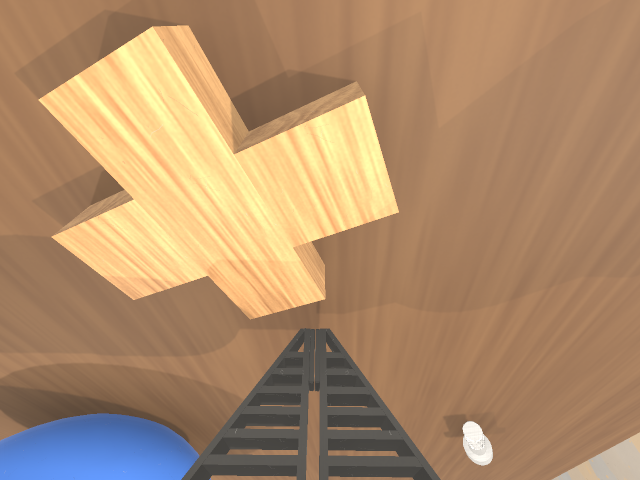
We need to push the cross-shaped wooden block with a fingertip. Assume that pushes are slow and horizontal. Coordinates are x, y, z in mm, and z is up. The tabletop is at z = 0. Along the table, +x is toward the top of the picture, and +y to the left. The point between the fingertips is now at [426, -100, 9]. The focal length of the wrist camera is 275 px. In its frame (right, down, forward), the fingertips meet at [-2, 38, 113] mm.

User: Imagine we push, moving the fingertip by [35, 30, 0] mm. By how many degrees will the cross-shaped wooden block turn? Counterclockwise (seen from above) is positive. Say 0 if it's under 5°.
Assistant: -22

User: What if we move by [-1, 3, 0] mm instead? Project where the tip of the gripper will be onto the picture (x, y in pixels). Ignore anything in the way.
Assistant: [308, 334]
